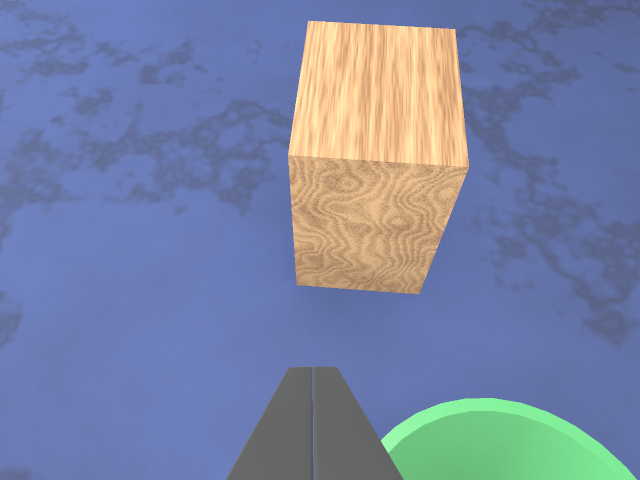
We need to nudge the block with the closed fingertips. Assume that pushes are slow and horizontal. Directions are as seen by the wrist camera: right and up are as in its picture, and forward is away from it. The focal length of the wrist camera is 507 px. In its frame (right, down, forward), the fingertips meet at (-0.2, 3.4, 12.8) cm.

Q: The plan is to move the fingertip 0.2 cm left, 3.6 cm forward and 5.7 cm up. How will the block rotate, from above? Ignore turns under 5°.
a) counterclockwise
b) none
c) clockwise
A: c
